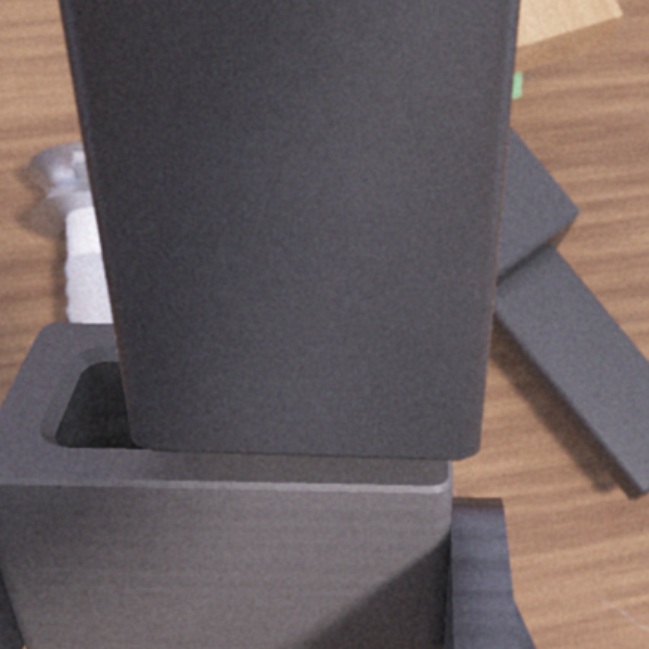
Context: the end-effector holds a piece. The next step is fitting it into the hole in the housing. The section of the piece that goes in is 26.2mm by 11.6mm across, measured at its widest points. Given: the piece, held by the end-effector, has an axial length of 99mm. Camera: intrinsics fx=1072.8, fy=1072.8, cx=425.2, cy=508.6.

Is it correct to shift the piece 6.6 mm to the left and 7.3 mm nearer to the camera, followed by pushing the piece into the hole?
Not yet. That move goes the wrong way. Shift the piece 6.6 mm to the left and 7.3 mm further from the camera. Then push it straight in.
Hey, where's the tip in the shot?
(312,421)
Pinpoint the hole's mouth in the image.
(228,396)
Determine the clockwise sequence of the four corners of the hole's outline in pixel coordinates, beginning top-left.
(84,351), (392,358), (388,447), (46,439)
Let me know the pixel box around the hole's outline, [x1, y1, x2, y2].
[46, 351, 392, 447]
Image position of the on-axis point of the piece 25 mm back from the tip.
(301,102)
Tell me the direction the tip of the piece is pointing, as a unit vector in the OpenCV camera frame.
[-0.04, 0.76, 0.65]
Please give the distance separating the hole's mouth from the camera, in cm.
9.3 cm
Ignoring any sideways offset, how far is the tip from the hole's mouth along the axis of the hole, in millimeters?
2.3 mm
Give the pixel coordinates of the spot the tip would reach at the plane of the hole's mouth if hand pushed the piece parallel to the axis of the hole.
(313,443)
